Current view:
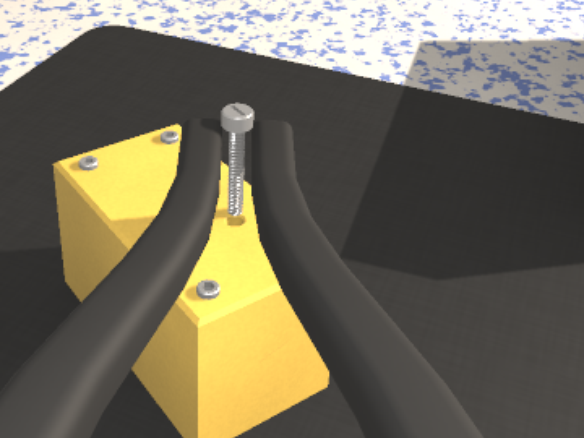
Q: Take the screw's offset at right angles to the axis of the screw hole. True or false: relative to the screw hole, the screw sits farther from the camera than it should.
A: True
